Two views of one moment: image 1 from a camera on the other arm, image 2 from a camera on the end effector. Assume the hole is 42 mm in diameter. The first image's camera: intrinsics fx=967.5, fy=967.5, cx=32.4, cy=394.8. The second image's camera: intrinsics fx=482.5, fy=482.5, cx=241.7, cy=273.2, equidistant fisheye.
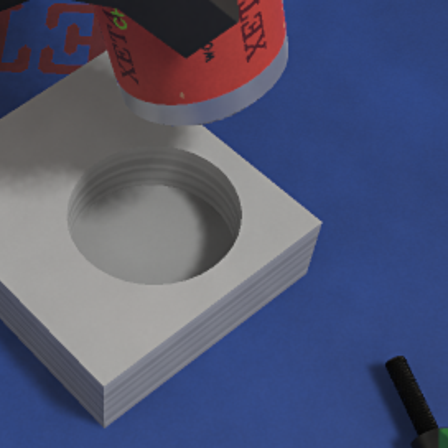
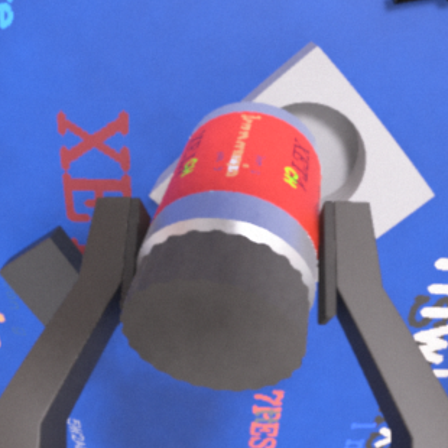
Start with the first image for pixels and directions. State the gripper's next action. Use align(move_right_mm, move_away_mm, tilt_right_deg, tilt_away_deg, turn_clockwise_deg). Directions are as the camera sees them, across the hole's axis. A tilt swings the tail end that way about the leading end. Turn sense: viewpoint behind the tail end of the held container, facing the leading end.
align(-8.8, -17.8, 15, -6, 0)
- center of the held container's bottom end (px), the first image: x=203, y=74
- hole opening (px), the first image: x=153, y=212
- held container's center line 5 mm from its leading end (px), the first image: x=199, y=55
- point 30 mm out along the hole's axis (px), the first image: x=158, y=124
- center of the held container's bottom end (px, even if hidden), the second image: x=254, y=158
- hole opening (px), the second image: x=305, y=162
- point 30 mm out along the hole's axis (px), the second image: x=314, y=195
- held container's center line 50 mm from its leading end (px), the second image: x=222, y=293
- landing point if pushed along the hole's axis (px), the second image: x=255, y=133
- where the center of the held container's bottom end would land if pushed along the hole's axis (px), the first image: x=194, y=157
